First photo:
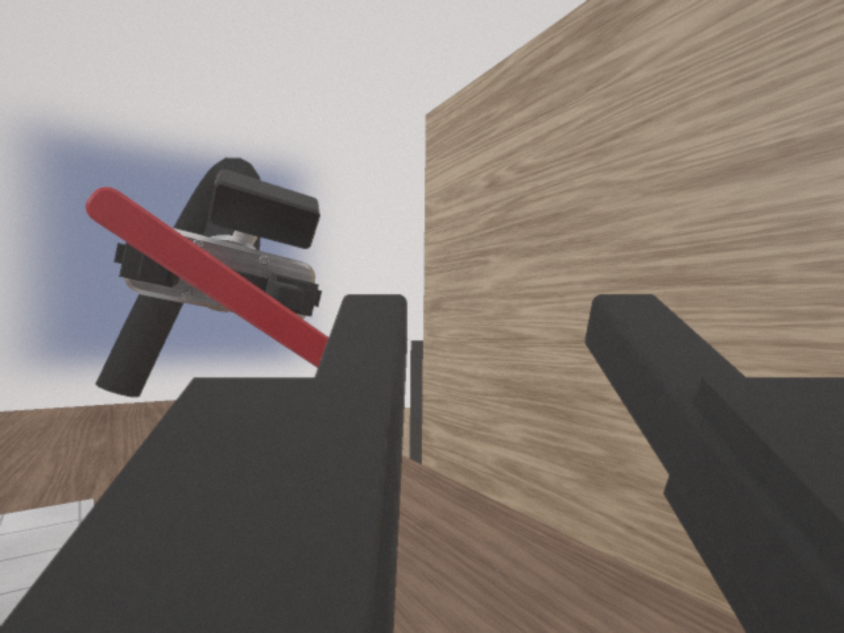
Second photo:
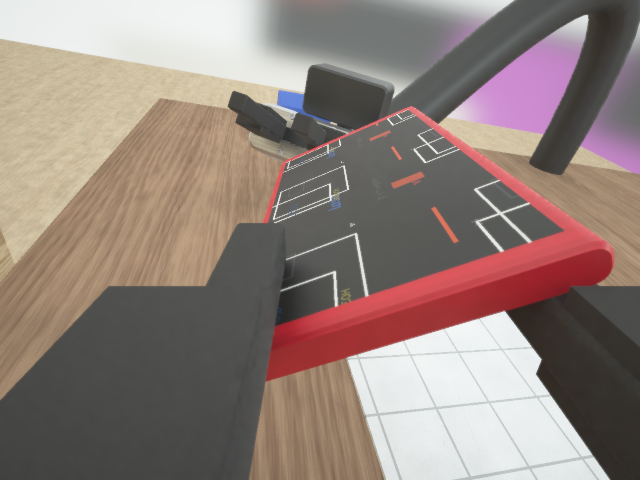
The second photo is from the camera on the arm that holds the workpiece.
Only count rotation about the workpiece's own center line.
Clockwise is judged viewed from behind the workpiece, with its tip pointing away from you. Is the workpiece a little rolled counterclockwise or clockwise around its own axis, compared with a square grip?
Counterclockwise
